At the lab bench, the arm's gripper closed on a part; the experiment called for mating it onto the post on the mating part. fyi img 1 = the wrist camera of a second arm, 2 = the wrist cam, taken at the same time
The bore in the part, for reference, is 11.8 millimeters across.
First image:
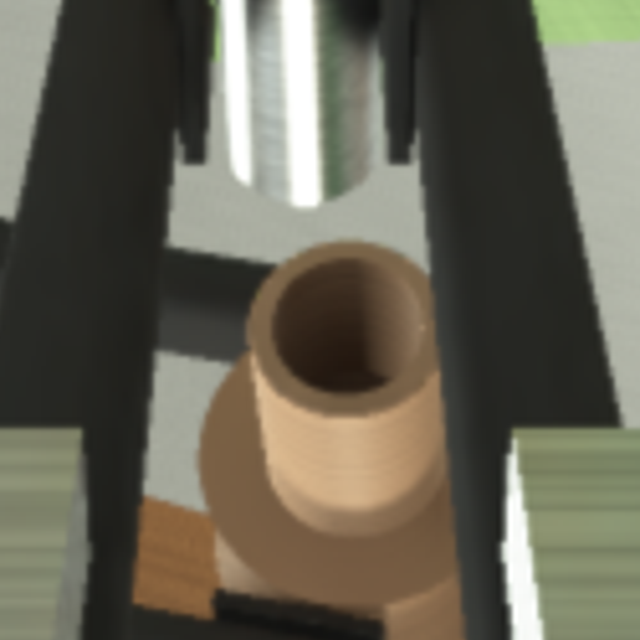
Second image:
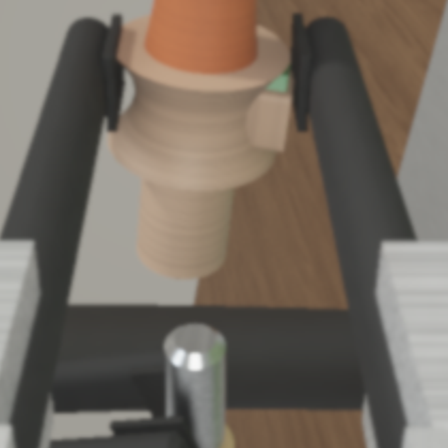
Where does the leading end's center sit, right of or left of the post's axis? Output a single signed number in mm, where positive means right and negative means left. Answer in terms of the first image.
3

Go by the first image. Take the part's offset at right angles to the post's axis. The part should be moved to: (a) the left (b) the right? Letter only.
a

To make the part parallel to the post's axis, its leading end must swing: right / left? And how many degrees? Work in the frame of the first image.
1.4° right

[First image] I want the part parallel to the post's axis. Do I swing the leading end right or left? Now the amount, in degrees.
1.4° right

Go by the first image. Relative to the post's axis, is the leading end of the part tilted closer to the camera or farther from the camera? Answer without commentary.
Closer

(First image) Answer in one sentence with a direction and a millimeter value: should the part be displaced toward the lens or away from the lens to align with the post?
It should be displaced 3 mm away from the lens.

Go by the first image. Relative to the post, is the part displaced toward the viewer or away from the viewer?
Toward the viewer
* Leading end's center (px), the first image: (347, 325)
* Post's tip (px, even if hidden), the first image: (305, 156)
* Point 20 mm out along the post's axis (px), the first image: (312, 314)
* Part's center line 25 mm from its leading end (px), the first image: (357, 465)
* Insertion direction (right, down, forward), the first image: [-0.03, -0.67, -0.74]
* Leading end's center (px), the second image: (181, 250)
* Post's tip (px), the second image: (194, 338)
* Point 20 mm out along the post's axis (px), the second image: (194, 249)
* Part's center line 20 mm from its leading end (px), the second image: (190, 153)
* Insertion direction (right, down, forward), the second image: [0.01, 0.89, 0.46]
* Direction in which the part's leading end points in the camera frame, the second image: [-0.08, 0.89, 0.45]
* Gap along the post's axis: 17 mm
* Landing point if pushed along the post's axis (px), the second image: (182, 325)
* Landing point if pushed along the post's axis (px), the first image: (343, 189)

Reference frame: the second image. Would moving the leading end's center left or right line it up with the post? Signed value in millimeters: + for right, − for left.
2

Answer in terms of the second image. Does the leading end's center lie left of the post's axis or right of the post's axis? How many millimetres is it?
2 mm left
